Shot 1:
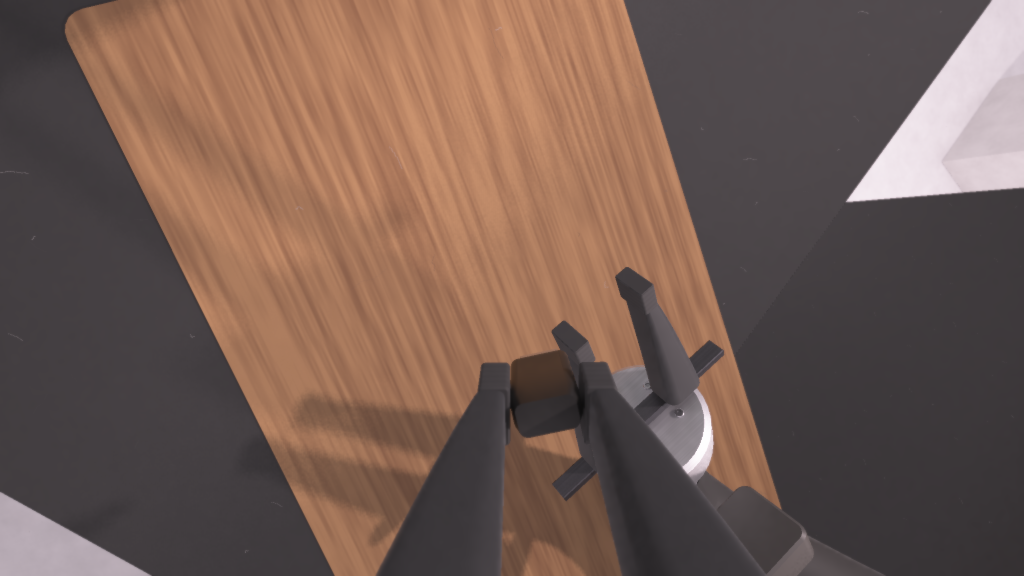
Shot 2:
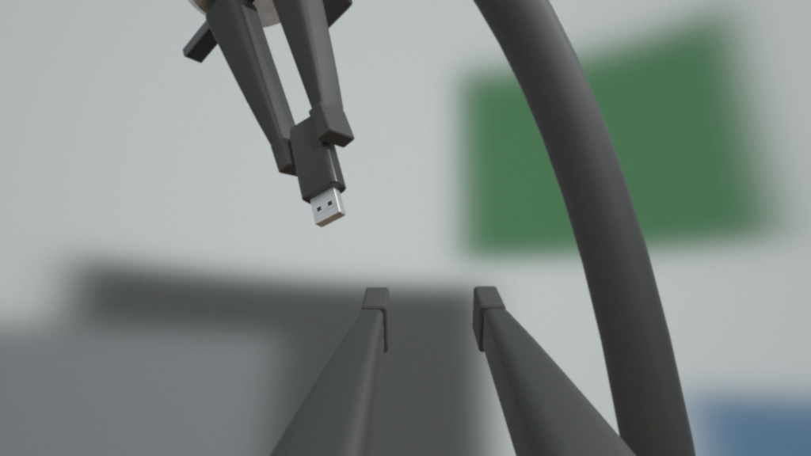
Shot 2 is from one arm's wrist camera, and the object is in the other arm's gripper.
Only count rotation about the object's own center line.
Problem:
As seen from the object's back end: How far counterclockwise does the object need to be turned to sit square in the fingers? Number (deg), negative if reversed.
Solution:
-12
